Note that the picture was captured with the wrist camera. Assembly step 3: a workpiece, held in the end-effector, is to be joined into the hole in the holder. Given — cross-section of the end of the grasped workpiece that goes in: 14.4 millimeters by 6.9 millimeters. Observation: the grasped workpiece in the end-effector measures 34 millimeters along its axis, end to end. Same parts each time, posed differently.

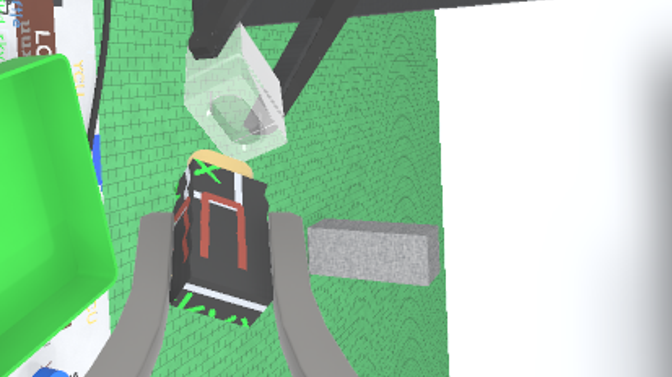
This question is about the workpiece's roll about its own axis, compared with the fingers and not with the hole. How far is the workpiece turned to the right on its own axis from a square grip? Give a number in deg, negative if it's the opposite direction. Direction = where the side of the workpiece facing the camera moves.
26
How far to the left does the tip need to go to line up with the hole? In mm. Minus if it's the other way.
-3.7

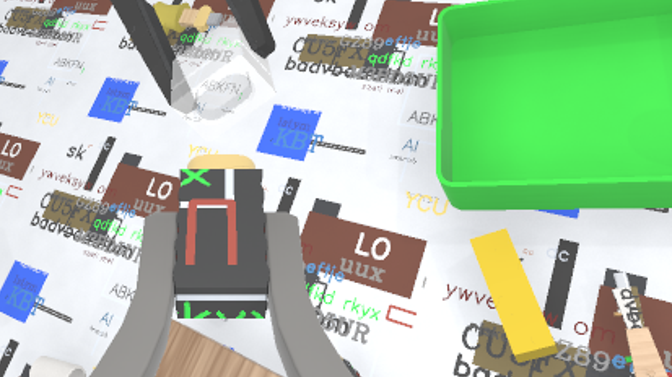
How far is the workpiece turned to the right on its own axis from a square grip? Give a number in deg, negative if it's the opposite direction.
0
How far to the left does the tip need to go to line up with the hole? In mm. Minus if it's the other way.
-2.0

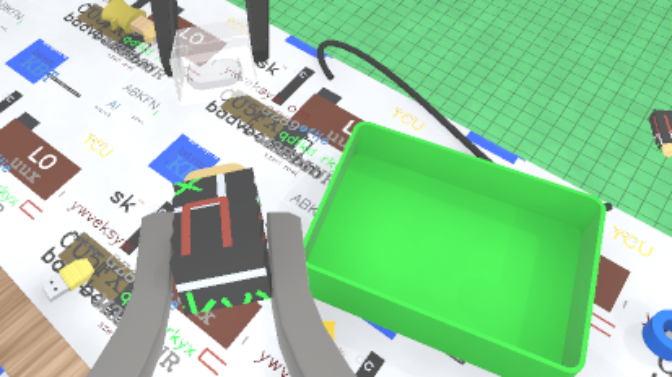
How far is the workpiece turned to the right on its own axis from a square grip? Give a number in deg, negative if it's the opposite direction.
-12
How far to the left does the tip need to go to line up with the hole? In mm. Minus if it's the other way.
2.0

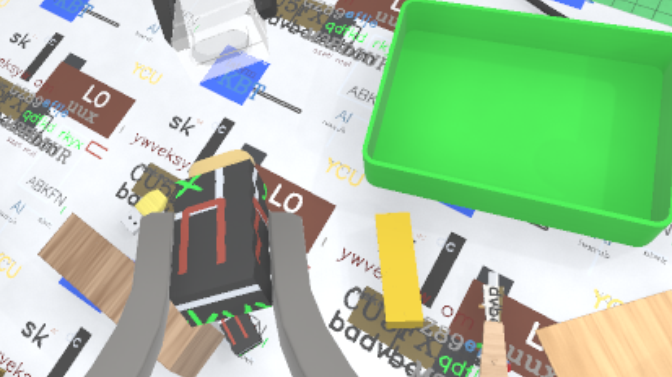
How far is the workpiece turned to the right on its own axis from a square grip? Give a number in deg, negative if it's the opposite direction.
-24
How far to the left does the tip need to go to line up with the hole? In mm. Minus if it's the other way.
0.0

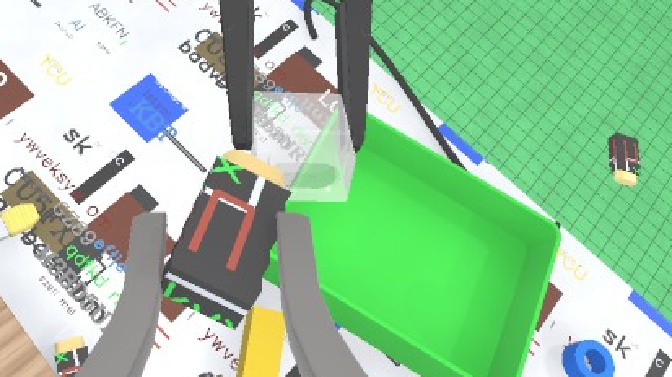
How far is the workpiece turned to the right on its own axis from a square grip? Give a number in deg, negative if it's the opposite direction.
20
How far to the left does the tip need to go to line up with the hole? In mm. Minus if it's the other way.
-10.5
